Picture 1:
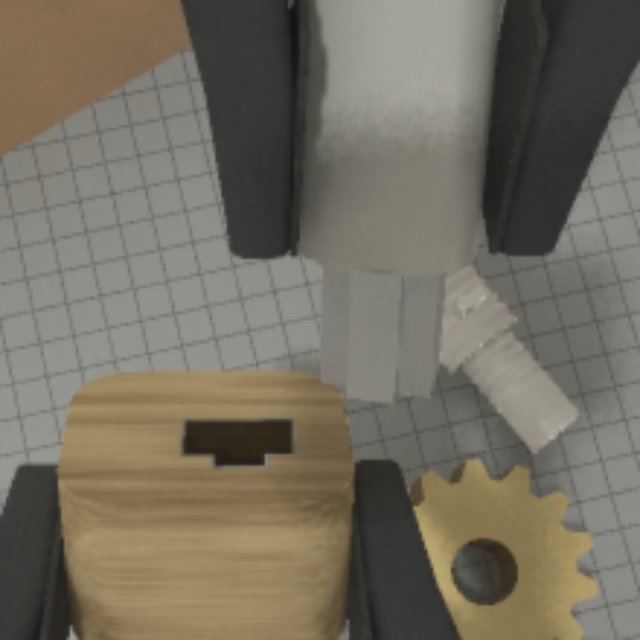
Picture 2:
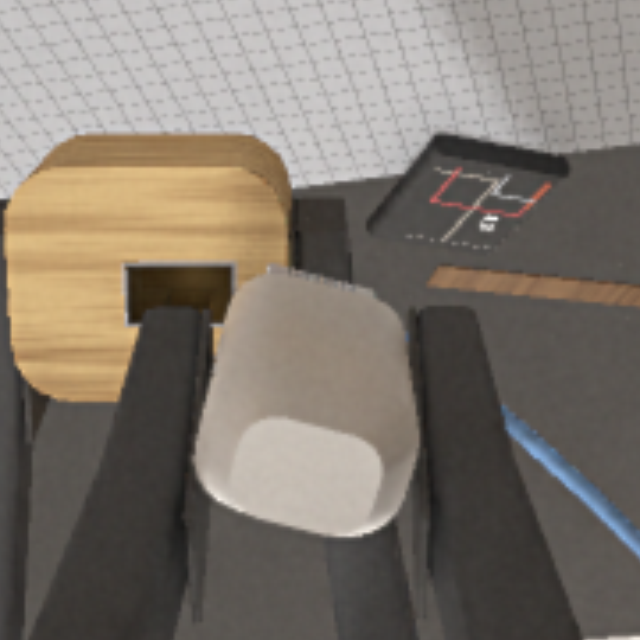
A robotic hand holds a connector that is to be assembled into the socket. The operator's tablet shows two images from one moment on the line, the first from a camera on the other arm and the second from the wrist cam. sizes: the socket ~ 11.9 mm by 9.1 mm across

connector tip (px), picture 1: (379, 376)
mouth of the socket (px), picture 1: (239, 437)
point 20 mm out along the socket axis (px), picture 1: (237, 269)
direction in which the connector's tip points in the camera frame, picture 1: [0.01, 0.86, 0.51]
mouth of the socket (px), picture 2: (180, 294)
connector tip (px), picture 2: (313, 304)
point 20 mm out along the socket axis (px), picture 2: (161, 349)
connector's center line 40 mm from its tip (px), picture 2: (307, 438)
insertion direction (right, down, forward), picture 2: [-0.02, -0.26, 0.97]
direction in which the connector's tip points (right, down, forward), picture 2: [-0.02, -0.26, 0.97]
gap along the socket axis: 7 mm
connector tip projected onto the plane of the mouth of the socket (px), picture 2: (314, 287)
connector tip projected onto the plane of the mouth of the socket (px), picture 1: (376, 432)

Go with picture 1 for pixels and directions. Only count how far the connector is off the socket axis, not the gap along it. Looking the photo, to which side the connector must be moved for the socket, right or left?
Left

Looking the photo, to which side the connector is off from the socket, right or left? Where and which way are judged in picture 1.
Right

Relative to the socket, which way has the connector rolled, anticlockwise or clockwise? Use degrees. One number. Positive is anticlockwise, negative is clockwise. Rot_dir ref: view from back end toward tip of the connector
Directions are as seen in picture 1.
-16.1

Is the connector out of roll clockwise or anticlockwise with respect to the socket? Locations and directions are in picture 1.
clockwise

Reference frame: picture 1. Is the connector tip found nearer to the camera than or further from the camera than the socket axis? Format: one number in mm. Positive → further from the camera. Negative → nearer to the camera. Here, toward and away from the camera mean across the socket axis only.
2
